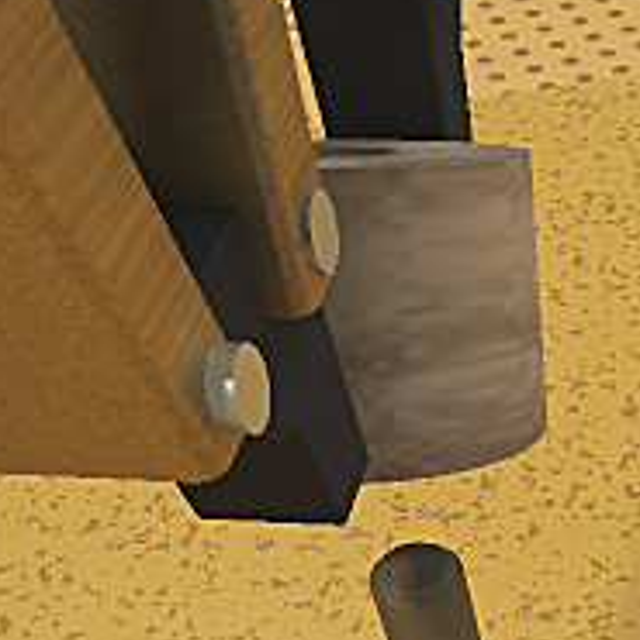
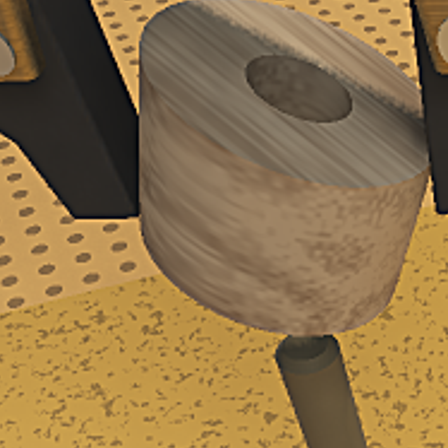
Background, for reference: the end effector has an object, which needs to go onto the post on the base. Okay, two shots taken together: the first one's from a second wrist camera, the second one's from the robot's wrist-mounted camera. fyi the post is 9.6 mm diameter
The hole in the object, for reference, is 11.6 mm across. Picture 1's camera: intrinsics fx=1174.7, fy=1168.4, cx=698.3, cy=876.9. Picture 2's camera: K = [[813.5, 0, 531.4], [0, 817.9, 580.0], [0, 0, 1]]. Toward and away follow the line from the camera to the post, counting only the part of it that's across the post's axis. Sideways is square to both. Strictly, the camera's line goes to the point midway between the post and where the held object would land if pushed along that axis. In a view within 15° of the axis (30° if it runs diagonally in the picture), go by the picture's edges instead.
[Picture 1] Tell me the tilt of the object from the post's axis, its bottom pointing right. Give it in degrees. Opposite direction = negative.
-8
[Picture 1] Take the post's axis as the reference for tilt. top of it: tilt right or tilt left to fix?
left
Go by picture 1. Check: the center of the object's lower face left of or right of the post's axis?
Left
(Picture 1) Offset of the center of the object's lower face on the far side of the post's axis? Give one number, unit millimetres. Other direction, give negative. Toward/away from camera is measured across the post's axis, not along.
0.3
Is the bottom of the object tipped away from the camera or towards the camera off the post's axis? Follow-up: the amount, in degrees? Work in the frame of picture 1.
Towards, 21°
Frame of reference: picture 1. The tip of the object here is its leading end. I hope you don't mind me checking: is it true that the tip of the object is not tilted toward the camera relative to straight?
No
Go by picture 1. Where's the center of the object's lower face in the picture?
[365, 431]
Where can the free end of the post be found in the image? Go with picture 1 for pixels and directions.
[413, 565]
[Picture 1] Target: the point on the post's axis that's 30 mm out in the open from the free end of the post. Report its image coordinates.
[328, 276]
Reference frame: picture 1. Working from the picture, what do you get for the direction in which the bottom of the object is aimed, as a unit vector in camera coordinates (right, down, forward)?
[-0.01, 0.82, 0.58]
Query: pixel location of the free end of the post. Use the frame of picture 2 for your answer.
[304, 344]
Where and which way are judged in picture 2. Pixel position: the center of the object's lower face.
[275, 246]
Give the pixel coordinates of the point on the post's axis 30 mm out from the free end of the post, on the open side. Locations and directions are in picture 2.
[239, 141]
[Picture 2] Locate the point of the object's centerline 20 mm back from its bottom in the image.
[298, 98]
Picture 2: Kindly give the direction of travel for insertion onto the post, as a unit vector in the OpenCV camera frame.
[0.01, 0.53, 0.85]
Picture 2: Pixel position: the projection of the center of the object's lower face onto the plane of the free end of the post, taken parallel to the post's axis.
[305, 340]
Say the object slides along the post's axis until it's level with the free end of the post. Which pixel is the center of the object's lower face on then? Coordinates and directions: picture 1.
[405, 565]
